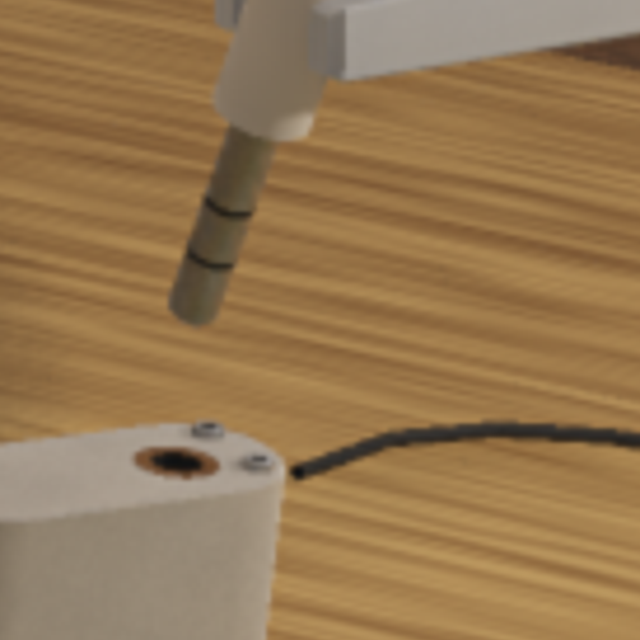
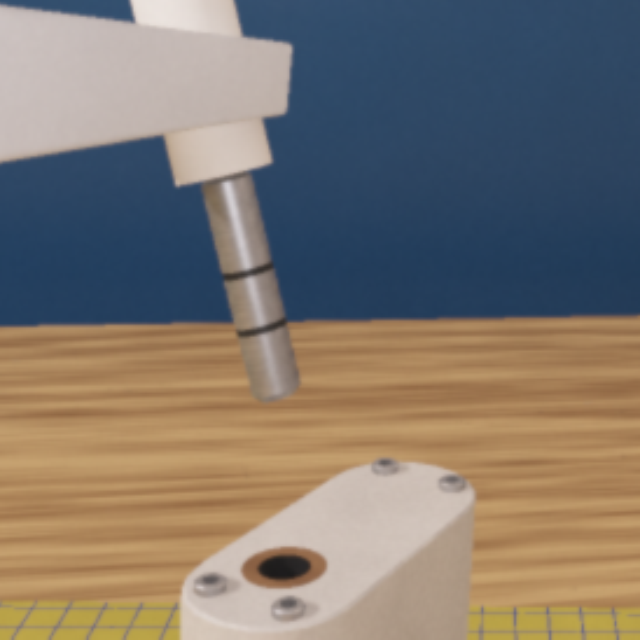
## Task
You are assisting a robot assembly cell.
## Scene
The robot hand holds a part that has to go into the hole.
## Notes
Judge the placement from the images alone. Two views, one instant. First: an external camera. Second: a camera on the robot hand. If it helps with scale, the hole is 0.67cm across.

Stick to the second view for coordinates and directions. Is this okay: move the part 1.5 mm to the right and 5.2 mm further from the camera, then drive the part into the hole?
Not yet. That move goes the wrong way. Swing the part's back end 15 degrees to the right and 9 degrees nearer to the camera, pivoting on its tip. Shift the part 1.5 mm to the right and 5.2 mm nearer to the camera. Then guide it straight in.
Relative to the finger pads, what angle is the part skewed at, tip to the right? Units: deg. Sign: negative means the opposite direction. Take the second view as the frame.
17
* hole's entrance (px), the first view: (177, 462)
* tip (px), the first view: (190, 315)
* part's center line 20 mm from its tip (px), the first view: (237, 180)
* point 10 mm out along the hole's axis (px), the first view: (185, 386)
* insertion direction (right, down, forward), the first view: [-0.14, 0.95, 0.26]
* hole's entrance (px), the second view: (284, 567)
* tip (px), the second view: (278, 396)
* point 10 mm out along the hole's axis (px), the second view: (287, 493)
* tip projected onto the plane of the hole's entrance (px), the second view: (273, 548)
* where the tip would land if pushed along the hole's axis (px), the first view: (171, 478)
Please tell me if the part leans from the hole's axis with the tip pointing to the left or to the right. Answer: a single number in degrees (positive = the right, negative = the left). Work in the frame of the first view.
-11
